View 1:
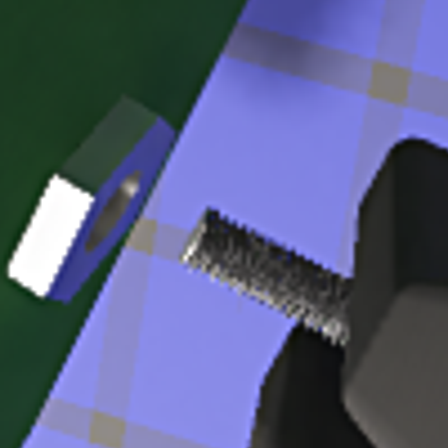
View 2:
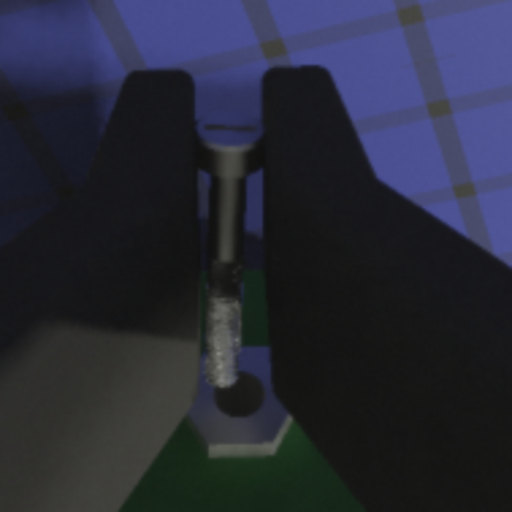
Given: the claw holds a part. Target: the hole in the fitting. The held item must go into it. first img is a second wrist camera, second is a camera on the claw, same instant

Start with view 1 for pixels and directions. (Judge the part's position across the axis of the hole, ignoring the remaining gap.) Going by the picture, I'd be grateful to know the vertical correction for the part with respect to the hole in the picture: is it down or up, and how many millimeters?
Down, 1 mm

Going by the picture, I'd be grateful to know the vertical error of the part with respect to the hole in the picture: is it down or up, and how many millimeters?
Up, 1 mm

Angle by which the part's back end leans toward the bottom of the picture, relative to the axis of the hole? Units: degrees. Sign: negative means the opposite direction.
-5

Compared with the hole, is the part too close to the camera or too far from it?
Too close

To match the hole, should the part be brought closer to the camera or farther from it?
Farther

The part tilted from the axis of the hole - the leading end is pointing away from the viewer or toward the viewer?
toward

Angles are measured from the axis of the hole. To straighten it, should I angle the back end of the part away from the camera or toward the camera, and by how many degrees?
Toward the camera, 15 degrees
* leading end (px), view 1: (193, 234)
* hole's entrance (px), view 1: (113, 211)
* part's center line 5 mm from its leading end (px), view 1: (292, 284)
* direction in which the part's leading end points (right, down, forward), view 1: [-0.86, -0.47, -0.19]
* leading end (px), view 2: (220, 375)
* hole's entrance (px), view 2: (239, 394)
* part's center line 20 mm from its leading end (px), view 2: (228, 173)
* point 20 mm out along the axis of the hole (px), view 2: (235, 250)
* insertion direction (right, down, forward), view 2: [0.01, 0.76, 0.65]
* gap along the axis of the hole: 4 mm
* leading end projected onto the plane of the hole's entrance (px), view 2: (221, 400)
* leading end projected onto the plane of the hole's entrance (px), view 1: (121, 189)

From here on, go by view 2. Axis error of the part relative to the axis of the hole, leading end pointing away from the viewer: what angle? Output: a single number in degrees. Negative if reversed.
-16

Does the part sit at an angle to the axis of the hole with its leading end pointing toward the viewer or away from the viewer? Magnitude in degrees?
toward, 16 deg
